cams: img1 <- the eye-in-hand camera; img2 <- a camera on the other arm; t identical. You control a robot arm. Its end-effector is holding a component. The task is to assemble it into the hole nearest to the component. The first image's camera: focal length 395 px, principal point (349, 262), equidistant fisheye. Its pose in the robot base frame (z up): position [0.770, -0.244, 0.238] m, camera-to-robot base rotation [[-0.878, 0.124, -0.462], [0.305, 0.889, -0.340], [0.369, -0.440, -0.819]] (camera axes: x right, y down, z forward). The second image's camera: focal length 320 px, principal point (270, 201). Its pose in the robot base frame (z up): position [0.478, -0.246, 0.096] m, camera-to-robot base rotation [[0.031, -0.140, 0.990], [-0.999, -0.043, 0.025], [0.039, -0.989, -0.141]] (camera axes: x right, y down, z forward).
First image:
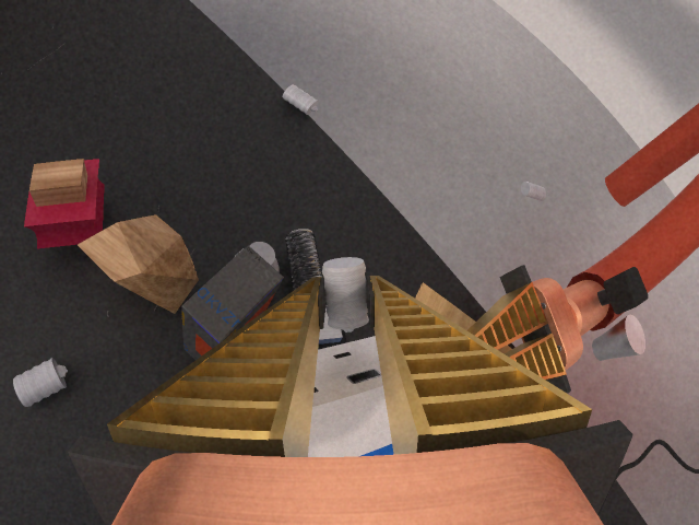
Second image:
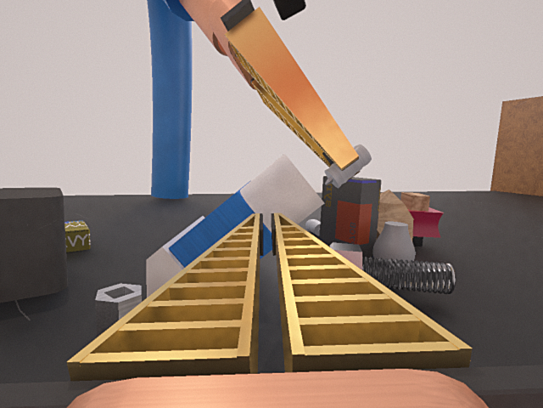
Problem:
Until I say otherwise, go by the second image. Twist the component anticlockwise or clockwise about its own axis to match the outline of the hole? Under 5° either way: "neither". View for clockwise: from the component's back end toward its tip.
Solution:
anticlockwise
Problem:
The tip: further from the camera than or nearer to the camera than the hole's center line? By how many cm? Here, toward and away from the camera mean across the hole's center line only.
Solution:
nearer, 0.48 cm
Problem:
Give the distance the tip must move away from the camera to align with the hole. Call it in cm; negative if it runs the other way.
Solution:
0.48
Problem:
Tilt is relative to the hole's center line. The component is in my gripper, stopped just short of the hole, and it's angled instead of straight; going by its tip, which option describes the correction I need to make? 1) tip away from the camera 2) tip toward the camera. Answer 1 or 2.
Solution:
1
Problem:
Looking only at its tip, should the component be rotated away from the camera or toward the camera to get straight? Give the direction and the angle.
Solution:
Away from the camera, 6°
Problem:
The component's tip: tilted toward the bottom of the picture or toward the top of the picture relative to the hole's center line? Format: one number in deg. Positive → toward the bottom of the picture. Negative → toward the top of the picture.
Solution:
1
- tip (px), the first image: (349, 331)
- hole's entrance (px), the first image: (342, 355)
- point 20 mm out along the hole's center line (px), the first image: (342, 314)
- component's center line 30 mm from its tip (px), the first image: (344, 269)
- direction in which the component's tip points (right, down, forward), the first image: [0.07, 0.94, 0.33]
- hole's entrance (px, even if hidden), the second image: (310, 187)
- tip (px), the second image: (325, 184)
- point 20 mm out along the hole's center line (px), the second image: (333, 168)
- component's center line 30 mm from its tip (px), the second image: (360, 155)
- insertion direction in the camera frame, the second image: [-0.77, 0.62, 0.11]
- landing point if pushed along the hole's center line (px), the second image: (315, 192)
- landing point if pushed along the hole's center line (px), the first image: (348, 348)
